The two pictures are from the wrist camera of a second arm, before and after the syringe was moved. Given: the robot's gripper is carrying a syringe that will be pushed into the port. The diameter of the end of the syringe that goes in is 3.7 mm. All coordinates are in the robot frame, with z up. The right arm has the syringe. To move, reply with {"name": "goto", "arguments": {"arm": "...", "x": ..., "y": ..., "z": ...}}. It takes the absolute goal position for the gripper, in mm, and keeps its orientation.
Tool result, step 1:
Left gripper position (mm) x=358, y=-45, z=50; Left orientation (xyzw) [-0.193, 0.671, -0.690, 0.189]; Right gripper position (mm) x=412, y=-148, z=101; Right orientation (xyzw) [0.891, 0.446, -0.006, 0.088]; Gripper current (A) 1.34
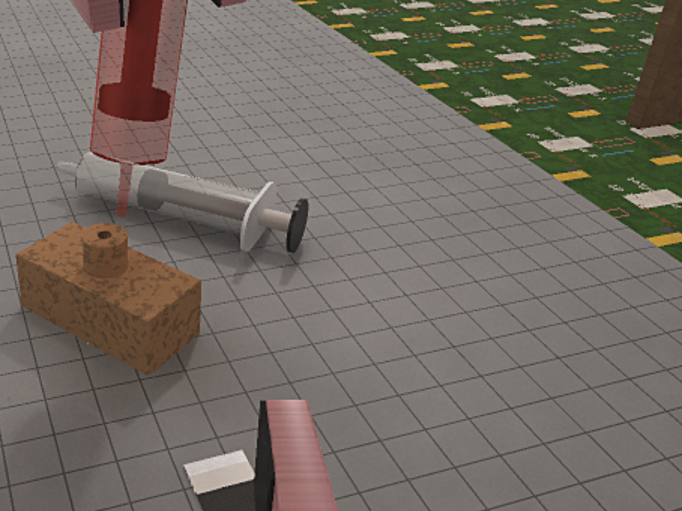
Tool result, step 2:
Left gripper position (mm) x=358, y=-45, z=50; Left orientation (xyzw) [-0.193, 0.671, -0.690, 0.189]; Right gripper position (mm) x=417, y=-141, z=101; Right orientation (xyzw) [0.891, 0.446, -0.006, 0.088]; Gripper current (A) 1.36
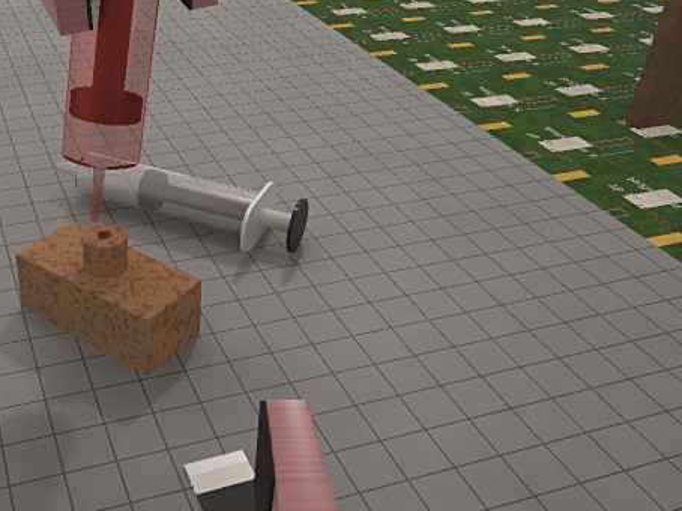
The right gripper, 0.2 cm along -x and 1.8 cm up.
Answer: {"name": "goto", "arguments": {"arm": "right", "x": 415, "y": -141, "z": 119}}
